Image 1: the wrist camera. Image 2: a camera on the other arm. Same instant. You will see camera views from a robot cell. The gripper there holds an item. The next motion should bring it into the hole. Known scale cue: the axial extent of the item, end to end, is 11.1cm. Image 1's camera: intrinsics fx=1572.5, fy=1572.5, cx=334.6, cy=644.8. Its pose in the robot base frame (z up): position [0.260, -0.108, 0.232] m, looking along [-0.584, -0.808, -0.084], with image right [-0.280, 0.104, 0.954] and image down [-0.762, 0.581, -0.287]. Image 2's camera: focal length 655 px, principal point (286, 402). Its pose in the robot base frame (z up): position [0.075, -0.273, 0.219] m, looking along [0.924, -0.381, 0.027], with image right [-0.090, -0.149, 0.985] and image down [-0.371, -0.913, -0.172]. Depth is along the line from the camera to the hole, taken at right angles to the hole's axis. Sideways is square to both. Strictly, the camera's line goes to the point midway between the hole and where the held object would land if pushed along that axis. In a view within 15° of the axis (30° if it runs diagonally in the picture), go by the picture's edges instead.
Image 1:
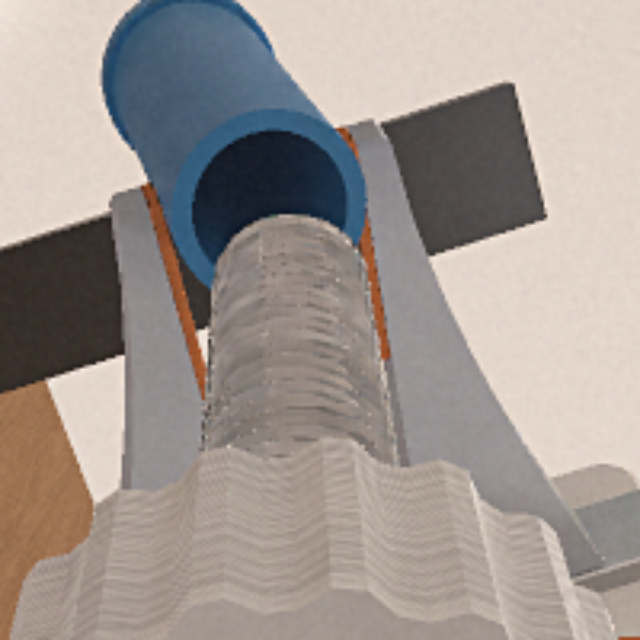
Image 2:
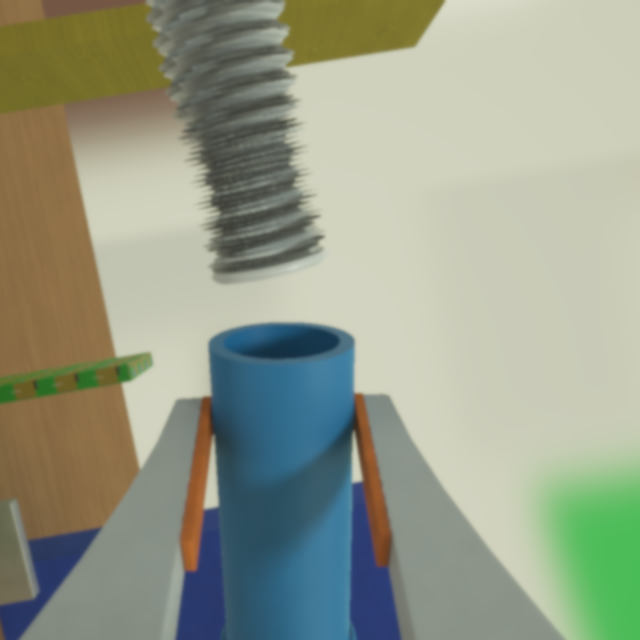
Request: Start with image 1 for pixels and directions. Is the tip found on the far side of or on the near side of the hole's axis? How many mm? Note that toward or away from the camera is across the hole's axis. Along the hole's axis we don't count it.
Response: 5 mm to the far side
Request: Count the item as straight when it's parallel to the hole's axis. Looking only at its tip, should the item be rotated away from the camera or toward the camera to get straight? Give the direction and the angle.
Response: Toward the camera, 5.5°
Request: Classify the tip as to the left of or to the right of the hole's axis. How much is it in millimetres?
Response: 3 mm left
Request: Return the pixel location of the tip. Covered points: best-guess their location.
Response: (290, 288)
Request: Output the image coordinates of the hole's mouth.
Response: (270, 210)
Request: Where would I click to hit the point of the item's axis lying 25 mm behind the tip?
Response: (294, 369)
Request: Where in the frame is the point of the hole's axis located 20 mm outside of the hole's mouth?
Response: (303, 263)
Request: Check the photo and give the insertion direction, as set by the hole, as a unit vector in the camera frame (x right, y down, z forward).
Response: [-0.23, -0.54, 0.81]
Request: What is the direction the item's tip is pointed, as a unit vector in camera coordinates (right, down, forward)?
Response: [-0.04, -0.55, 0.83]
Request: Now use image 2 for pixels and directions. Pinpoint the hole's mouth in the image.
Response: (281, 340)
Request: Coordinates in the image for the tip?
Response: (271, 269)
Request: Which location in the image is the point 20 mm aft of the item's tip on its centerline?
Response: (243, 138)
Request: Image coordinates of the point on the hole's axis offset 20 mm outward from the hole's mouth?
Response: (279, 223)
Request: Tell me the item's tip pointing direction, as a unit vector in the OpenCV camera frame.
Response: [0.20, 0.92, 0.33]
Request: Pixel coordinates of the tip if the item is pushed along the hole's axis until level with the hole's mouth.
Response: (273, 350)
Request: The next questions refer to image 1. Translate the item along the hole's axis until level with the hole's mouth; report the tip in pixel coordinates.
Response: (269, 252)
